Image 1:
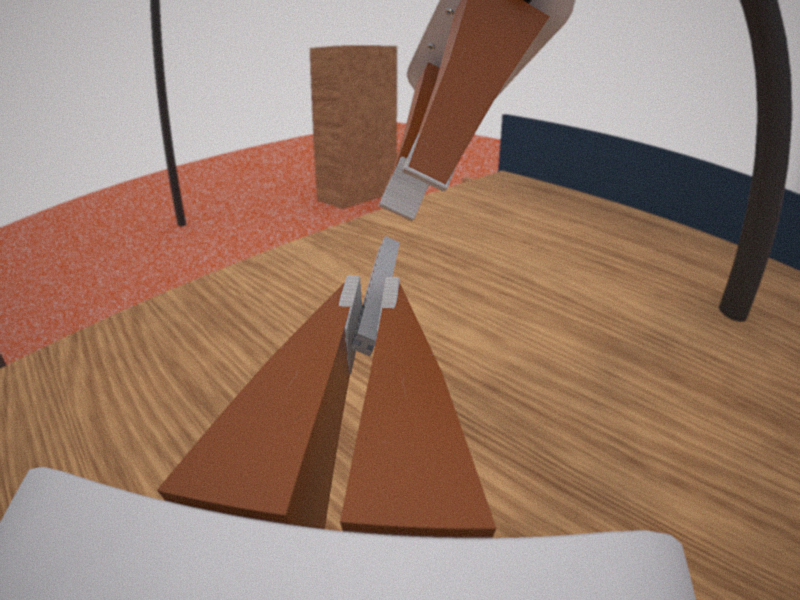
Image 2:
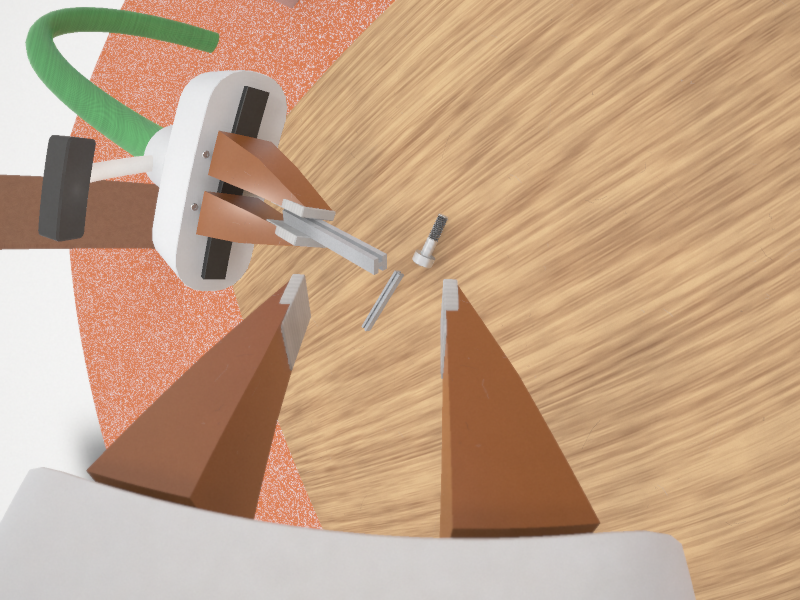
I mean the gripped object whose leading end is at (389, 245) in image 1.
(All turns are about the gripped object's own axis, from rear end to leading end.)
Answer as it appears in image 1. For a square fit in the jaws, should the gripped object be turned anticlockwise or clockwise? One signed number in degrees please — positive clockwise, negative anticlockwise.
-25
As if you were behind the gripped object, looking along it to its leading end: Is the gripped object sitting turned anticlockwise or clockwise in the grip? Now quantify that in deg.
Clockwise, 25 degrees
